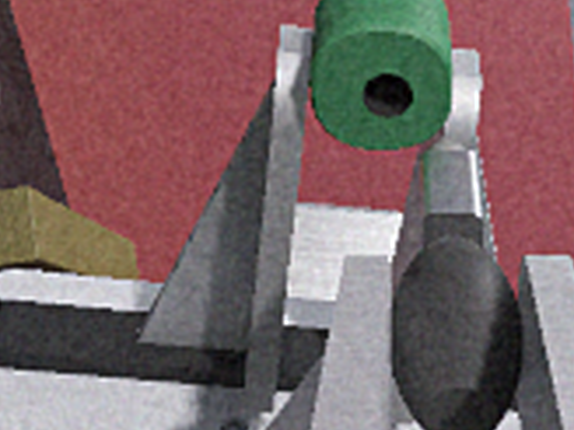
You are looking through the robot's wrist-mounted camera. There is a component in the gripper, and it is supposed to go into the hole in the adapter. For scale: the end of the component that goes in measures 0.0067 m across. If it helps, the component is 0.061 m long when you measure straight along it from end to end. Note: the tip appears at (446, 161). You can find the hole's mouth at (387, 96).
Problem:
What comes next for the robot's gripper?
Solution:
Tilt the component's tail end 12.1° away from the viewer, pivoting on its tip. Shift the component 7.9 mm to the left and 7.6 mm toward the viewer. Then push it straight in.
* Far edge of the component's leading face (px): (446, 183)
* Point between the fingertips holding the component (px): (454, 302)
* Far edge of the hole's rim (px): (389, 117)
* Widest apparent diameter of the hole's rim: 51 px
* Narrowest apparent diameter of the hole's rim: 44 px
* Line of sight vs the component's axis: 23.8°
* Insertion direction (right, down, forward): [-0.03, -0.73, 0.68]
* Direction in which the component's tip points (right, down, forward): [-0.02, -0.57, 0.82]
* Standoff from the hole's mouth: 5.4 mm
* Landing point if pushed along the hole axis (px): (445, 139)
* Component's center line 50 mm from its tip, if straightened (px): (464, 429)
